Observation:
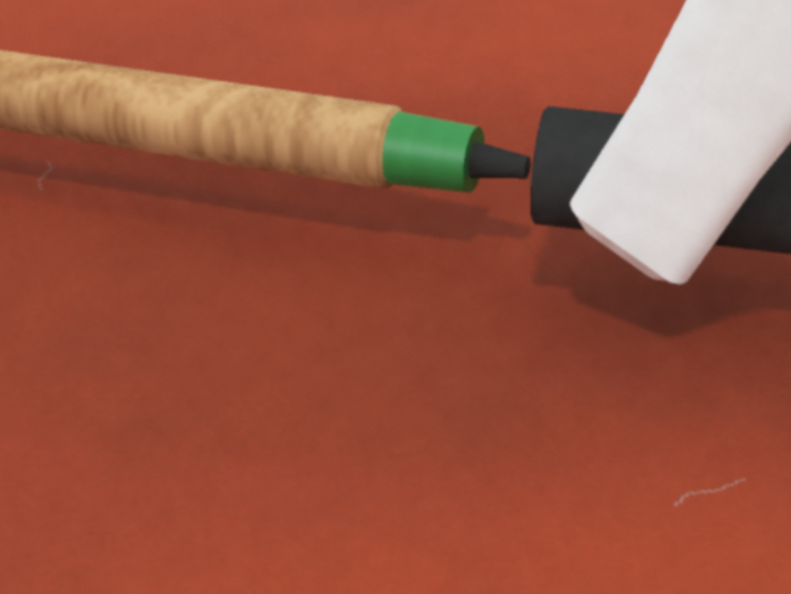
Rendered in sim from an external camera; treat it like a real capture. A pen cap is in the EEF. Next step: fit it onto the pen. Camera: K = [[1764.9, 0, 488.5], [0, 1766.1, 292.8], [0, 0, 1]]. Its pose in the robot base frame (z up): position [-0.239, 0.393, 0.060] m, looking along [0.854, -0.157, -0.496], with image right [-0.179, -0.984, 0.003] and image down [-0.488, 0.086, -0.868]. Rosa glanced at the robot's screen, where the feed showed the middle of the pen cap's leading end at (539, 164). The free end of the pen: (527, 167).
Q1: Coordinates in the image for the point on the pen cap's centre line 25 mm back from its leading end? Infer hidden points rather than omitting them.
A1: (749, 188)
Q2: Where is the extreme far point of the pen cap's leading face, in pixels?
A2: (546, 166)
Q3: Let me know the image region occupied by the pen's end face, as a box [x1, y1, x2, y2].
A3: [524, 156, 530, 178]
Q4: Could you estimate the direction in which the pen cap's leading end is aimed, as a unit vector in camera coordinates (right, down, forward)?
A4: [-0.98, -0.12, 0.14]
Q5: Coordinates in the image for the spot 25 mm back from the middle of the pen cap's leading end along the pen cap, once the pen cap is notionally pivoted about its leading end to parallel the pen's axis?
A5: (746, 195)
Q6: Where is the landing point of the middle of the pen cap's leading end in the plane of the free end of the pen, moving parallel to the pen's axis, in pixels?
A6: (510, 160)
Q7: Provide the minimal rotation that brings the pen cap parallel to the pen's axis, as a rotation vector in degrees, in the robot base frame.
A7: [-2, 1, -8]
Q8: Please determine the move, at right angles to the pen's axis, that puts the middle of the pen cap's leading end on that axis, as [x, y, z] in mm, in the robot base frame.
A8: [6.2, -3.4, -4.2]
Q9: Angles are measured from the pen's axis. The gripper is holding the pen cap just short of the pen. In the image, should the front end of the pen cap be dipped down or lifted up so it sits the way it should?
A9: up
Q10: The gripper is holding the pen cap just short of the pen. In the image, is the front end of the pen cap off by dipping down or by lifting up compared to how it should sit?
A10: down
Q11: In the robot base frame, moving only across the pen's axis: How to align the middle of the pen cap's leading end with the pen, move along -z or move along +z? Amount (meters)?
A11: -z, 0.0042 m
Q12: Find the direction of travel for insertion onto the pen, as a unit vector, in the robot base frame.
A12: [0.48, 0.88, 0.00]
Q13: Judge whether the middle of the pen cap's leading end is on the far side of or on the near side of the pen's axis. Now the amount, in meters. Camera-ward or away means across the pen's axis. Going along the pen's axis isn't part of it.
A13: near side, 0.0082 m
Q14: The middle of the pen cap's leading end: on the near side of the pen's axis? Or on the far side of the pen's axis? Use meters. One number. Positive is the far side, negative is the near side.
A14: -0.0082
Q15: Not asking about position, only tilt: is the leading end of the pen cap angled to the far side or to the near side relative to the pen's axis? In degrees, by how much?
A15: near side, 8°
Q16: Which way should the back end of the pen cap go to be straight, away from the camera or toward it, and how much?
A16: Toward the camera, 8 degrees.
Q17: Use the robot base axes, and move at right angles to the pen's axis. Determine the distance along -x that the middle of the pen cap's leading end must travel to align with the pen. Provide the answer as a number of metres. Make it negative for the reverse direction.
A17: -0.0062
